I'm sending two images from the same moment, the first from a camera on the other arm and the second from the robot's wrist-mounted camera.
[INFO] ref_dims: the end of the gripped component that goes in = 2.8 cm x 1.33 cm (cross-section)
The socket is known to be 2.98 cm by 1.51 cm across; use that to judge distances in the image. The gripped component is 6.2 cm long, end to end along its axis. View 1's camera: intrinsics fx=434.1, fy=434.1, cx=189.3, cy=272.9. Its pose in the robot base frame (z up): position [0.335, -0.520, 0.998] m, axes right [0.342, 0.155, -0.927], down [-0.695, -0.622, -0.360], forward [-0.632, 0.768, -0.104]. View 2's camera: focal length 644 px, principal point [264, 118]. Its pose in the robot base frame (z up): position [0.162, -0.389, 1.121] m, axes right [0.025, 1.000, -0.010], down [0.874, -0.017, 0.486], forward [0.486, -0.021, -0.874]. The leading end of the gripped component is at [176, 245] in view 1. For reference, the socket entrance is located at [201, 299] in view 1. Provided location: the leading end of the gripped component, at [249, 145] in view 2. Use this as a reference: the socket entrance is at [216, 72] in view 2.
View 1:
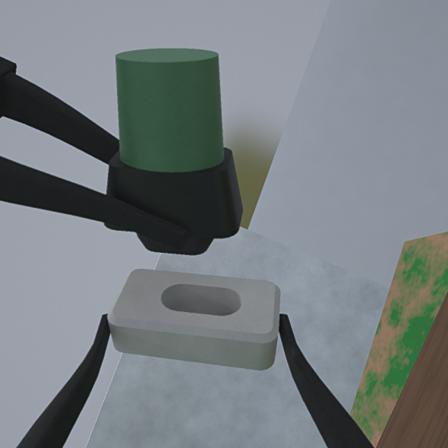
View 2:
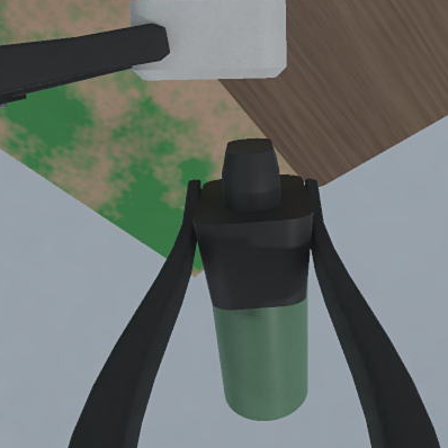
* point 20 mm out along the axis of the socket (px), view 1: [199, 254]
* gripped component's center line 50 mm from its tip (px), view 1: [168, 99]
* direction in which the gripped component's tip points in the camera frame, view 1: [0.02, 0.81, 0.59]
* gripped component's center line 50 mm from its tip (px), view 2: [263, 343]
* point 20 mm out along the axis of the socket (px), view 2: [218, 150]
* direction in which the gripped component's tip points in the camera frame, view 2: [-0.07, -0.99, -0.12]
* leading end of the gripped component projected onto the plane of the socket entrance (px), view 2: [247, 73]
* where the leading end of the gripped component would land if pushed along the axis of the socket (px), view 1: [178, 282]
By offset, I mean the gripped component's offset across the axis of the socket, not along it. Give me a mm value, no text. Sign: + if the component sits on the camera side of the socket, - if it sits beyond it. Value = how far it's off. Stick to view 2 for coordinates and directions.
10
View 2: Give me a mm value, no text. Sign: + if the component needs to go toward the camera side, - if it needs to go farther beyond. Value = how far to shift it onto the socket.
-10
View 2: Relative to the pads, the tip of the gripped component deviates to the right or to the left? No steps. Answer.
left
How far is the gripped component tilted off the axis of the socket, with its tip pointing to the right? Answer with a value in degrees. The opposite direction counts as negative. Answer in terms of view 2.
-3
